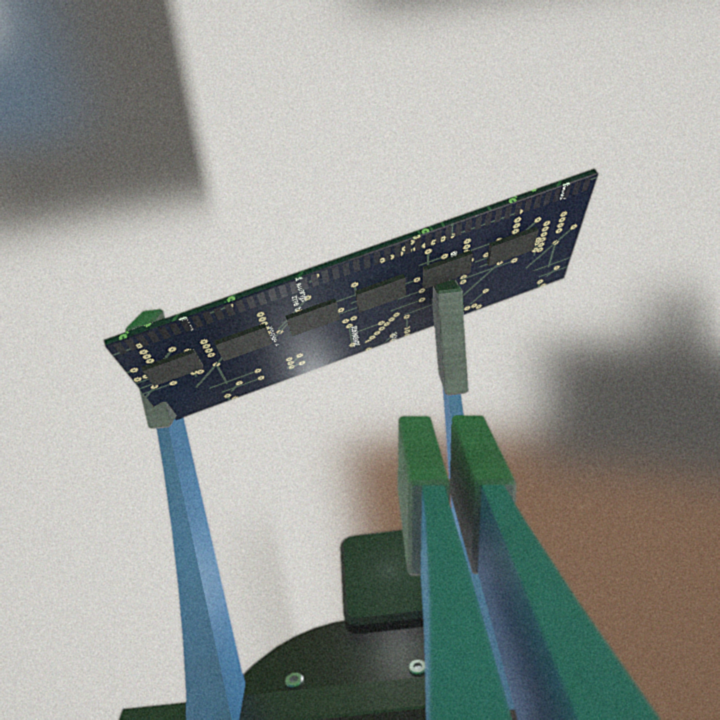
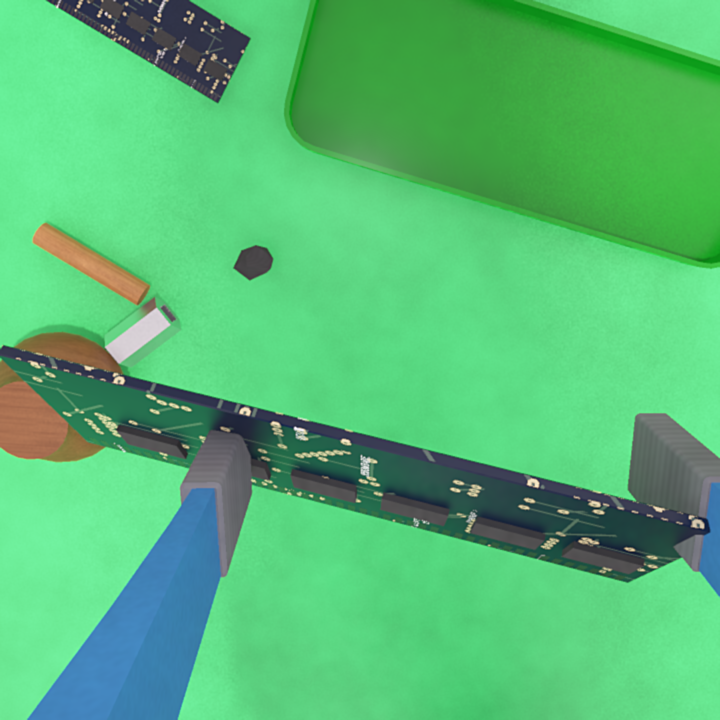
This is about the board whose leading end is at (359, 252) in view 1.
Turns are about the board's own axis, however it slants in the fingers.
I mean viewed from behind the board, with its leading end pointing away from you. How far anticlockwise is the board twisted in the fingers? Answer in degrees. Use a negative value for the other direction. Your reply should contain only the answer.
-15
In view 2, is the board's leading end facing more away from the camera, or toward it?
away
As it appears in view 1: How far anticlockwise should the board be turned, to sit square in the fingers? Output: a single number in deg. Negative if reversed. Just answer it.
-15
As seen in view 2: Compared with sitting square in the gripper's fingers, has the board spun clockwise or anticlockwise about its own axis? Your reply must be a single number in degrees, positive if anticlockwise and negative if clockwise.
-15
